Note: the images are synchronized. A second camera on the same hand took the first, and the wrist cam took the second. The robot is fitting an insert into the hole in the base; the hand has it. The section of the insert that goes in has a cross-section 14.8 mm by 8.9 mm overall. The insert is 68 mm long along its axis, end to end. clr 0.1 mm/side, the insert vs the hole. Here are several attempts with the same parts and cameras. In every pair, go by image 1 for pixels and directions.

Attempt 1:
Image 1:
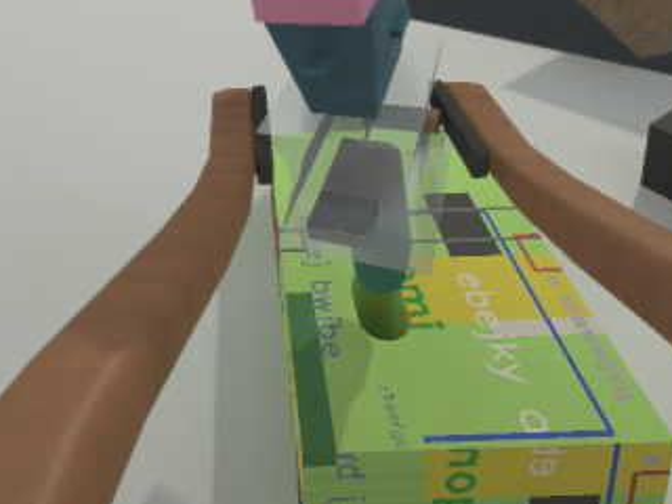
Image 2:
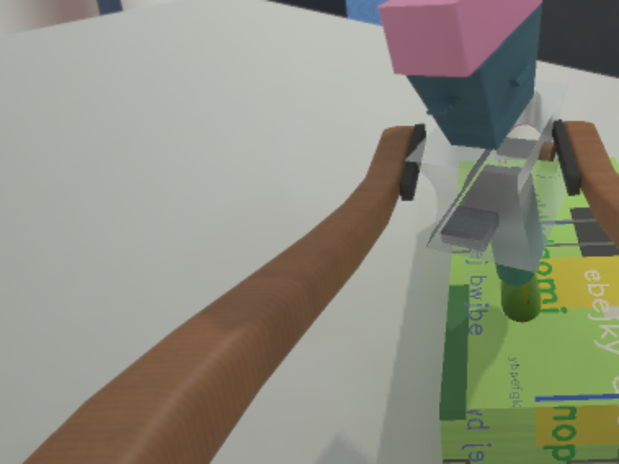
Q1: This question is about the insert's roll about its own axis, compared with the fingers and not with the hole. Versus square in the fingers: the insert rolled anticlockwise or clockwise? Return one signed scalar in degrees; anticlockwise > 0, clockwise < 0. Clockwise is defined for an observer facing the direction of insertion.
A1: -25
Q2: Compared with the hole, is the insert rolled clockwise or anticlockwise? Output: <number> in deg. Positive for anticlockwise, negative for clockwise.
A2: -25

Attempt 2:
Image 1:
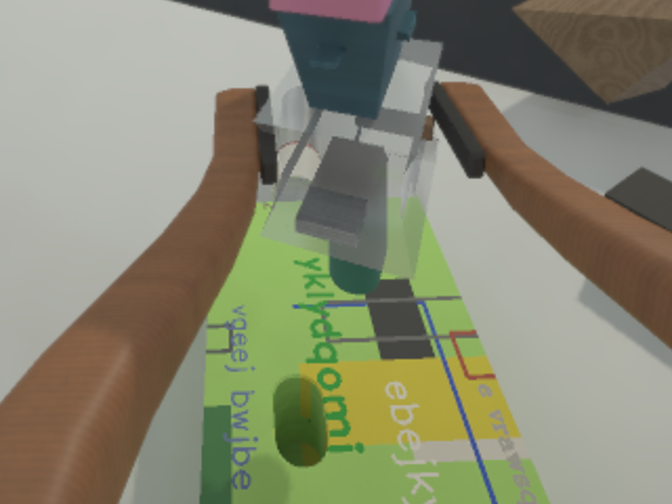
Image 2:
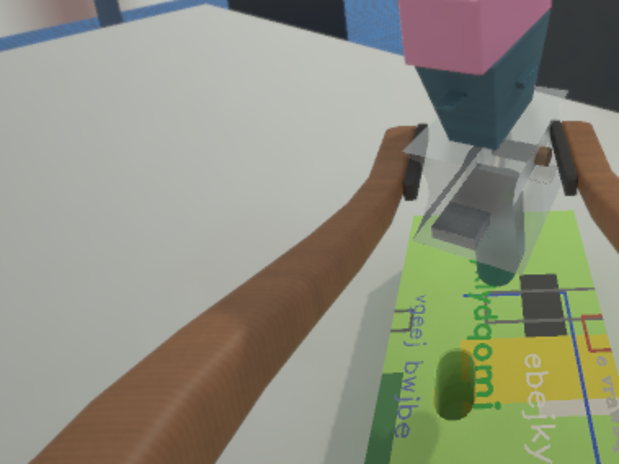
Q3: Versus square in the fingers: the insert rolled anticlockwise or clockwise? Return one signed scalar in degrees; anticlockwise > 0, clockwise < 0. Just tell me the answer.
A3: -24
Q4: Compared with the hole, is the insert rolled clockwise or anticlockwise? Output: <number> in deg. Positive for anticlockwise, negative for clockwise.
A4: -24

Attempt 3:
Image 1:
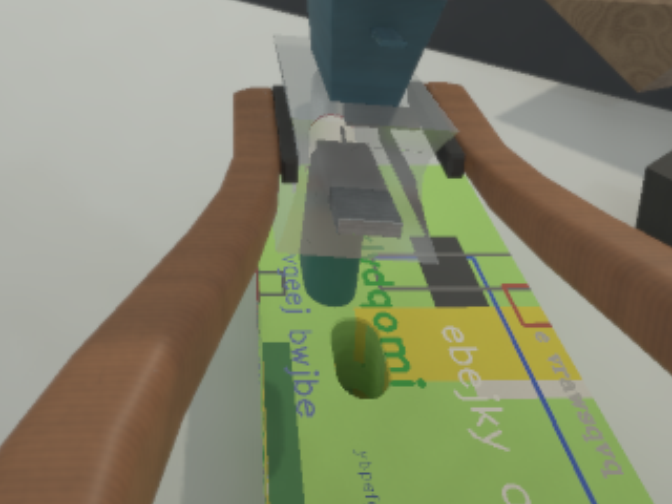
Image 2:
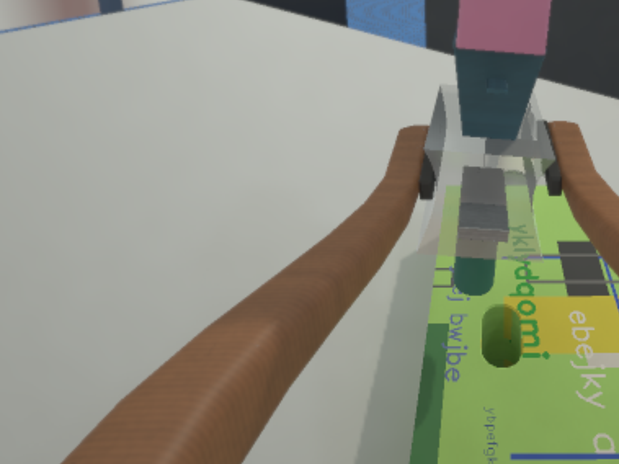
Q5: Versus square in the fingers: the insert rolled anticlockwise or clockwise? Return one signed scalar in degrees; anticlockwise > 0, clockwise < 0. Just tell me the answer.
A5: 0
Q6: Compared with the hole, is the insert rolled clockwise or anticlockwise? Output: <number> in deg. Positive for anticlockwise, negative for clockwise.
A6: 1
